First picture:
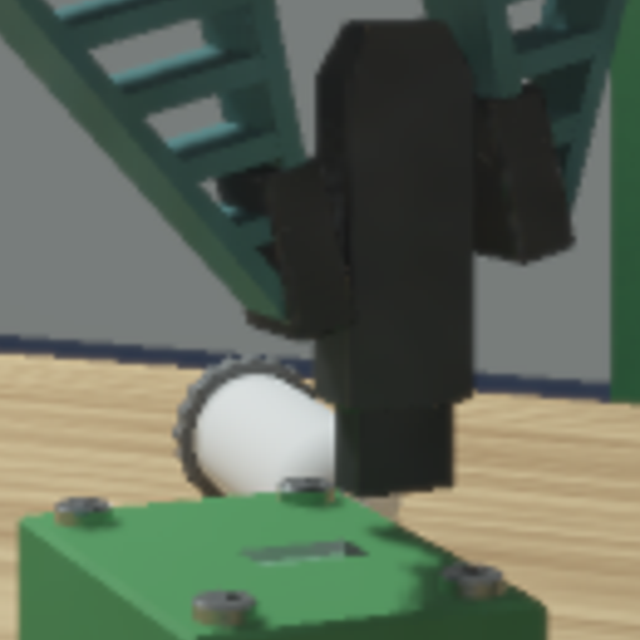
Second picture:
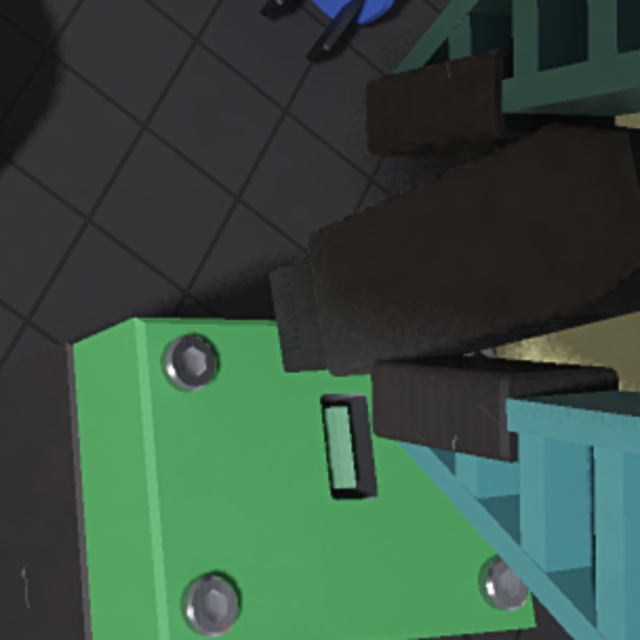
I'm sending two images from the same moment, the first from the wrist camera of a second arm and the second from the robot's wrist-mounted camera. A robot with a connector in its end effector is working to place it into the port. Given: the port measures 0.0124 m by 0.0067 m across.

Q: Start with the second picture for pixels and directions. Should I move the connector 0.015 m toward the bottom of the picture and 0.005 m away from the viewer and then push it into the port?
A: Not yet. Turn the connector 3° clockwise, as seen from its tail end. Then make that move, and guide it straight in.
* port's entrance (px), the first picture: (304, 552)
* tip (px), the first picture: (394, 488)
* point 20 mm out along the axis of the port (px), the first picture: (304, 359)
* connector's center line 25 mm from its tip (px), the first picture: (394, 255)
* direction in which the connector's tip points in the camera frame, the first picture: [0.00, 1.00, 0.01]
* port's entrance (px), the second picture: (349, 446)
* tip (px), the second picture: (297, 321)
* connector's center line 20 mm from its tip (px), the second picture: (411, 281)
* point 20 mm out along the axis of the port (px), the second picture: (468, 425)
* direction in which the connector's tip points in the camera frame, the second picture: [-0.37, 0.22, 0.90]
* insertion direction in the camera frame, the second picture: [-0.37, 0.22, 0.90]
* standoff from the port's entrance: 0.004 m
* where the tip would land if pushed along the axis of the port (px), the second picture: (279, 327)
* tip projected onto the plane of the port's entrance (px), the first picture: (394, 522)
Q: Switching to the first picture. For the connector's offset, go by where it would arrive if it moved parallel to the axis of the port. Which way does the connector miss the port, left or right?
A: right
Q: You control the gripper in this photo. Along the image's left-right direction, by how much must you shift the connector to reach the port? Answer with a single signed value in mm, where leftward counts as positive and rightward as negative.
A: +9 mm
